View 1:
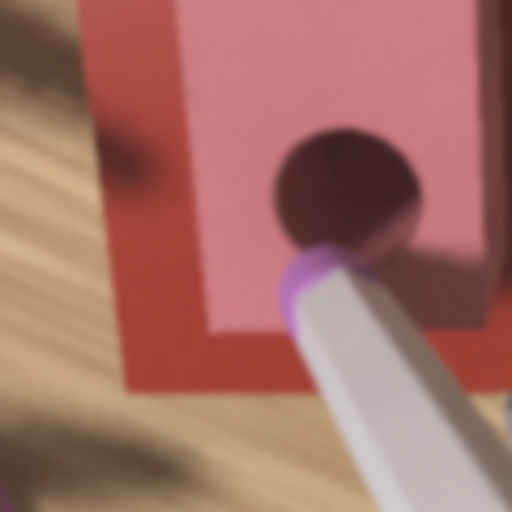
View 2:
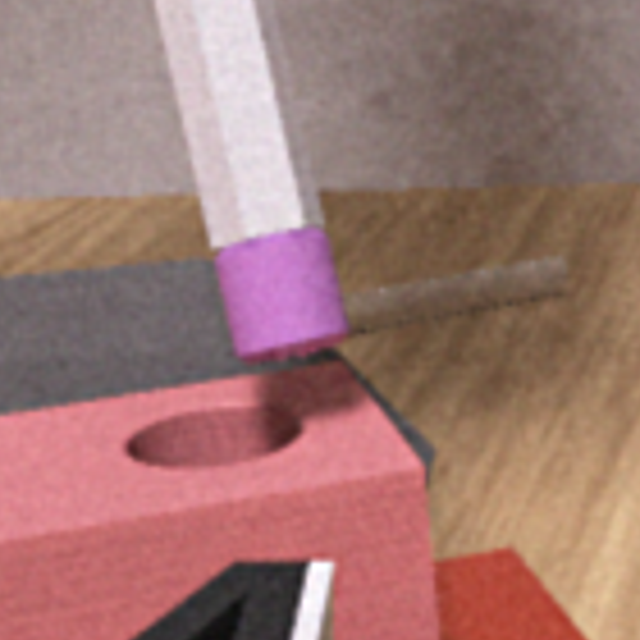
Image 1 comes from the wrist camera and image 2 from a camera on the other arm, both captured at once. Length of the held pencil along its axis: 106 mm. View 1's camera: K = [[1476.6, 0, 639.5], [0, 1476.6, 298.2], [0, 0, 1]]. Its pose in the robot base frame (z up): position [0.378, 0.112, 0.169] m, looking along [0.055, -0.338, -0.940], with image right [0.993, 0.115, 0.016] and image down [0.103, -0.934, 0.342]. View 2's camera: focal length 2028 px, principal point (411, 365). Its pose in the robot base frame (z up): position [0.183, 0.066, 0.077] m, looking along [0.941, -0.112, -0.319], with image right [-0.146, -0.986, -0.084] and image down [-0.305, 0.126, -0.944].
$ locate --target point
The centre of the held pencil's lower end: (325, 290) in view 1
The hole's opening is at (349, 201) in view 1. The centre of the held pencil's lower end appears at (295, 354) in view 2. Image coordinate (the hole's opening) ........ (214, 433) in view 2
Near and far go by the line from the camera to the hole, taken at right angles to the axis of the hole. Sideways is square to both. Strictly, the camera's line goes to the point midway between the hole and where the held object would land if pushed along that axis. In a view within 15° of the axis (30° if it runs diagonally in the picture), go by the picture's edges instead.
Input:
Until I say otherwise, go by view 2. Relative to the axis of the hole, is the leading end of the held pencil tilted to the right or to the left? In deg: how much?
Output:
Right, 6.4°

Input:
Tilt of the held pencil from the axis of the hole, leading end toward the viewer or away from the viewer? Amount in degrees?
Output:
Toward, 19.0°

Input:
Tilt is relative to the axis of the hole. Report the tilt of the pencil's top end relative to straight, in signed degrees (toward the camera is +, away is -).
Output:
-19.0°

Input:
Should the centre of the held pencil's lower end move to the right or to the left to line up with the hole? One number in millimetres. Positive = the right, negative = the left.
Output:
-8.0

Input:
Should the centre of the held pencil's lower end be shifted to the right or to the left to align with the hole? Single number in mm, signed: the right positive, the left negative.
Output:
-8.0
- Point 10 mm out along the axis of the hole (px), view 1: (332, 229)
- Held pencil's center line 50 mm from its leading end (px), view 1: (432, 461)
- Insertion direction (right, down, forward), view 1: [-0.02, -0.34, 0.94]
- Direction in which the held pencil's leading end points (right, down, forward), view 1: [-0.35, -0.26, 0.90]
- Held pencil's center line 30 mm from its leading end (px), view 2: (219, 23)
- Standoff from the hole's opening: 6.7 mm
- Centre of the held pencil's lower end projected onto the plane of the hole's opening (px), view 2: (303, 425)
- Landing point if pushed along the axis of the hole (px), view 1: (337, 270)

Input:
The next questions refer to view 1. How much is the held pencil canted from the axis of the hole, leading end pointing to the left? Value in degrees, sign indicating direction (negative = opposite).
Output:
14.8

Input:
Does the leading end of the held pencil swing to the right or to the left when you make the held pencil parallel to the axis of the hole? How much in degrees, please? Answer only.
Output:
Right, 14.8°
